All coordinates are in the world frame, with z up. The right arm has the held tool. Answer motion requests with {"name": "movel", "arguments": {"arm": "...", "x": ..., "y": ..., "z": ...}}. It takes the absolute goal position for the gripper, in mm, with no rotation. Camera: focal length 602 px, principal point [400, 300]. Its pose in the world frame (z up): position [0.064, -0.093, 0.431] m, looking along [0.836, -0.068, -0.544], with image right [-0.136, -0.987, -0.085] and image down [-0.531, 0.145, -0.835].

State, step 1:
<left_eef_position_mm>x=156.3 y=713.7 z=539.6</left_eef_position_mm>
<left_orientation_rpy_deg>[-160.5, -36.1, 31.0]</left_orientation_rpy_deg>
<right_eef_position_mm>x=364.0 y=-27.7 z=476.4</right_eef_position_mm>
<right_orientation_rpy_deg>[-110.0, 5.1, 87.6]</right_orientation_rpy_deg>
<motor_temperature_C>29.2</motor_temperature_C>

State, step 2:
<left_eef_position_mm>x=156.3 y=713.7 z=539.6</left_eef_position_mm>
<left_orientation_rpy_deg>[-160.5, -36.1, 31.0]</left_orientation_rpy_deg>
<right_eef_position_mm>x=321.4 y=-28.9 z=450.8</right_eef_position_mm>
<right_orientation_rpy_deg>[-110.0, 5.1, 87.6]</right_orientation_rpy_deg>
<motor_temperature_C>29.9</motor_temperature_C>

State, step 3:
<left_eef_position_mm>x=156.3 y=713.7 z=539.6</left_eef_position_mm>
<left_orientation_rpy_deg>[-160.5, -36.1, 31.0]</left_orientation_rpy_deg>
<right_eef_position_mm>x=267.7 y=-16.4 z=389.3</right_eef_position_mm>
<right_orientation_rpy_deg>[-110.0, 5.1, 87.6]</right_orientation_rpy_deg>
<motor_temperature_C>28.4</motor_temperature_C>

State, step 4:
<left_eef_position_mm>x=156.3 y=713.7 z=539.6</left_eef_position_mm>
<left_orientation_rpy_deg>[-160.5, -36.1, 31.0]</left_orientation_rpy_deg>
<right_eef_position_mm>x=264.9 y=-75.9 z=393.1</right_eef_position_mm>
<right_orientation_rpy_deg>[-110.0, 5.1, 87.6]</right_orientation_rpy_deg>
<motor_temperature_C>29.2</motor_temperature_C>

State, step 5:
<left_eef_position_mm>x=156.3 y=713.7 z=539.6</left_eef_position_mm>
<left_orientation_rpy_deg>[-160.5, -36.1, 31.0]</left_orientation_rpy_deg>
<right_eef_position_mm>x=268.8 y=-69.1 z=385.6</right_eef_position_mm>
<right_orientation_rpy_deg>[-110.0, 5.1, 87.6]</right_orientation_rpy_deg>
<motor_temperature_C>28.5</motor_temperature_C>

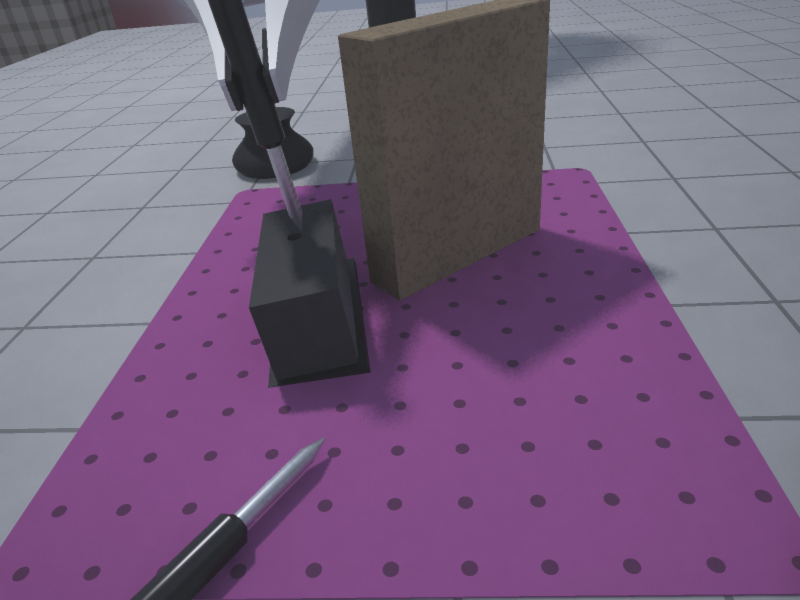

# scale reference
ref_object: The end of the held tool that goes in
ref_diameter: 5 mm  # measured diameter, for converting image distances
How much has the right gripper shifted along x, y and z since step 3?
x=1.1 y=-52.7 z=-3.7

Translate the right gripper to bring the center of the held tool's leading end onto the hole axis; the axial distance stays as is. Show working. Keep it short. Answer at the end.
Now at x=268.8 y=-69.1 z=385.6
Move by x=-0.1 y=3.1 z=-0.3
x: 268.8 - 0.1 = 268.7
y: -69.1 + 3.1 = -66.0
z: 385.6 - 0.3 = 385.3
=> {"name": "movel", "arguments": {"arm": "right", "x": 268.7, "y": -66.0, "z": 385.3}}
